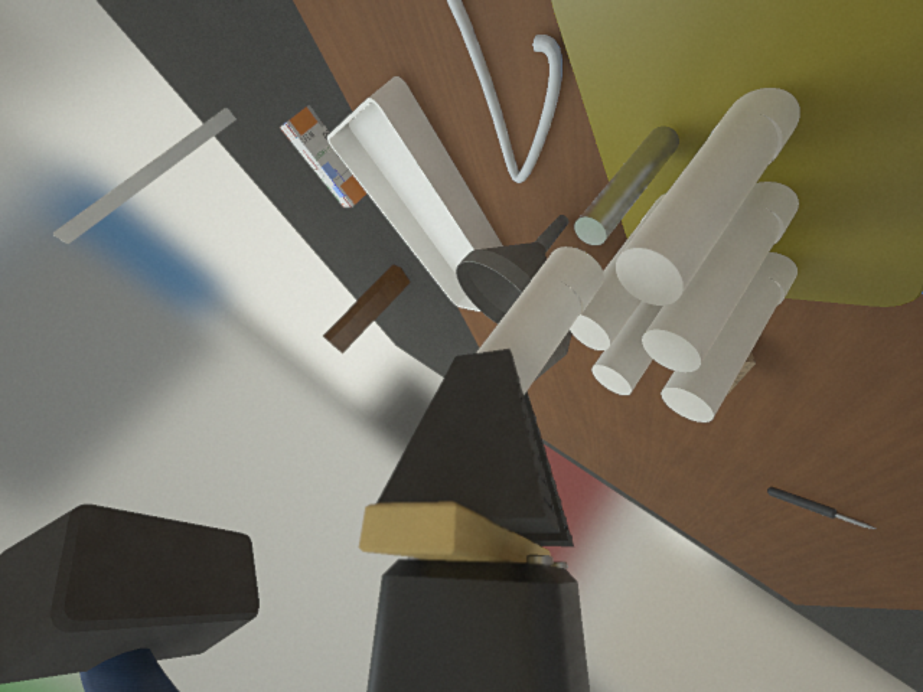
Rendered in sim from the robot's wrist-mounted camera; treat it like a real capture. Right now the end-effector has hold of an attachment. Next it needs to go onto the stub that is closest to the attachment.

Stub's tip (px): [590, 231]
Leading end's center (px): [576, 268]
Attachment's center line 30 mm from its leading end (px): [529, 334]
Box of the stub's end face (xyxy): [574, 217, 606, 245]
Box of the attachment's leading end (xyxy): [551, 246, 604, 289]
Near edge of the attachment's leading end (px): [589, 254]
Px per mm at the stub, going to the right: 2.8
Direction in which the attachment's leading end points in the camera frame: [0.60, -0.76, 0.25]
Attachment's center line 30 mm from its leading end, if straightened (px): [526, 332]
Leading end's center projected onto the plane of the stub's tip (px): [599, 240]

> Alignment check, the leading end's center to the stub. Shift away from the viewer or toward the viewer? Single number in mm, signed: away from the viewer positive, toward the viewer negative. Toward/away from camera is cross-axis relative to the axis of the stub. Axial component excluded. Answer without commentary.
-0.6

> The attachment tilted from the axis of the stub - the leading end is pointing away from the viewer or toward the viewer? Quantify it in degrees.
0°

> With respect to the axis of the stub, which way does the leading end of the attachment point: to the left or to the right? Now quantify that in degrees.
Left, 2°

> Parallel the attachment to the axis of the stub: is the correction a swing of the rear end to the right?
No
